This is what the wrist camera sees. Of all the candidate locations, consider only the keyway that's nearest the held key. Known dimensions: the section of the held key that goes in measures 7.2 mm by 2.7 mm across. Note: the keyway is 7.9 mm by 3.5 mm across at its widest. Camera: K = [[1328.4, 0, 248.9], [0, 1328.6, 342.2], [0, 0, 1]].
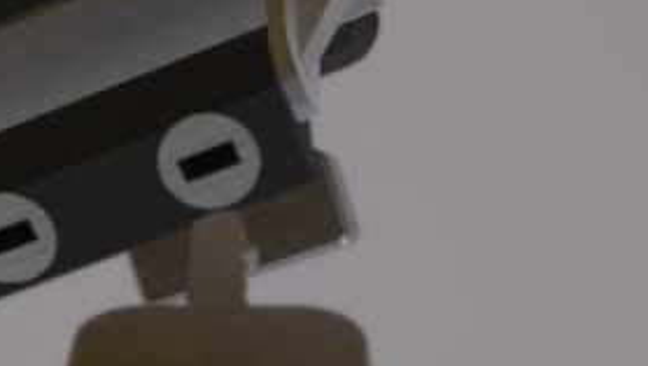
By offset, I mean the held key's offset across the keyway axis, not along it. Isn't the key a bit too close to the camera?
Yes

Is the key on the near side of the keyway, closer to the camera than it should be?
Yes

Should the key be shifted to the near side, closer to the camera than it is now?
No

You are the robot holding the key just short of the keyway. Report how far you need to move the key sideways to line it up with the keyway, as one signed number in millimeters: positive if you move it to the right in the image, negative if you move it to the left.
-3 mm

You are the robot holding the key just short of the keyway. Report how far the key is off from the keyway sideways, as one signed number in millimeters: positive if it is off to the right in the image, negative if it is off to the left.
+3 mm

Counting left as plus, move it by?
3 mm

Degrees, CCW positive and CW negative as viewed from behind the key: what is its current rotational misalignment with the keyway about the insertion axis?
-22°

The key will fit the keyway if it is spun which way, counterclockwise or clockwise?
counterclockwise
